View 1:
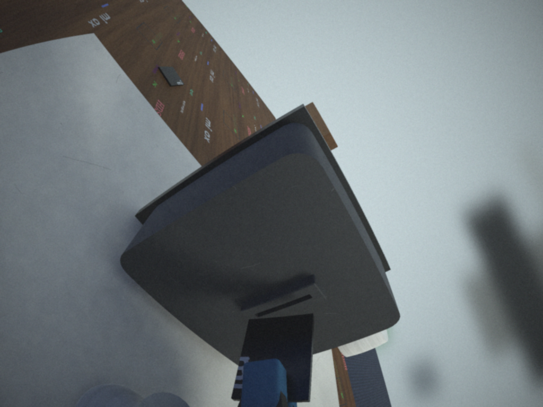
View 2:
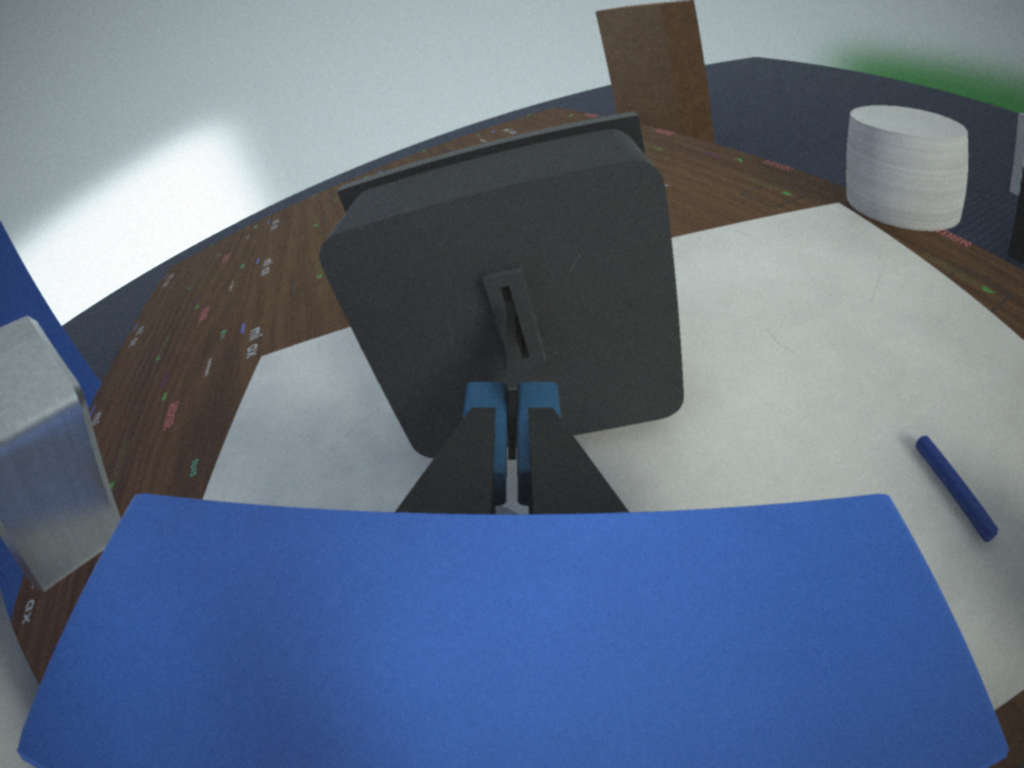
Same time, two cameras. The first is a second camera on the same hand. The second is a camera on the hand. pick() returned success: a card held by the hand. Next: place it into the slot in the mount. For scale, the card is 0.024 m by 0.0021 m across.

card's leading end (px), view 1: (280, 318)
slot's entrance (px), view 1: (282, 306)
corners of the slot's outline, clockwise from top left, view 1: (254, 314), (309, 294), (312, 297), (257, 317)
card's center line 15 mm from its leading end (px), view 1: (275, 354)
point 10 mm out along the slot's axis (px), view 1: (281, 327)
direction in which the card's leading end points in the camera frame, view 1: [0.13, -0.52, 0.84]
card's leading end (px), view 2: (510, 337)
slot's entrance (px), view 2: (515, 323)
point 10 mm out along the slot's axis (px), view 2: (515, 344)
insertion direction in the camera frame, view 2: [0.01, -0.63, 0.77]
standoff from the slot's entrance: 6.5 mm
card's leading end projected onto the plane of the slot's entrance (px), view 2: (510, 323)
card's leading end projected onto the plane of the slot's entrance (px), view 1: (281, 304)
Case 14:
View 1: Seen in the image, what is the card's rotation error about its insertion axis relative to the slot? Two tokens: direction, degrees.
clockwise 14
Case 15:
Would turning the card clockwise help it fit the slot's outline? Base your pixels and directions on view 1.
No.
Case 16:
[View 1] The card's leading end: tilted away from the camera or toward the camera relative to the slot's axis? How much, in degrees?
toward, 2°
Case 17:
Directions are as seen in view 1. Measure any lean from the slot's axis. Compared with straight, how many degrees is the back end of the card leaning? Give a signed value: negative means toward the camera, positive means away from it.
+2°
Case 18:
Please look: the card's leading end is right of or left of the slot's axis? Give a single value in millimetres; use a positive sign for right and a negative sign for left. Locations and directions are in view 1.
-0.4
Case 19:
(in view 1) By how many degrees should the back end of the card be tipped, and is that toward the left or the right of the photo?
4°, toward the right.
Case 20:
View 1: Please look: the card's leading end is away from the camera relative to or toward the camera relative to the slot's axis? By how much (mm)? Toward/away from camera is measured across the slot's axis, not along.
toward, 1.2 mm
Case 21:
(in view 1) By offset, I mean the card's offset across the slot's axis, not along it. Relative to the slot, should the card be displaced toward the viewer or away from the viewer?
Away from the viewer
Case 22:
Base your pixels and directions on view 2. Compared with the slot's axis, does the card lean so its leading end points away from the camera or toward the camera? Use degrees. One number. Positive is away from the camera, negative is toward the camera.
-5
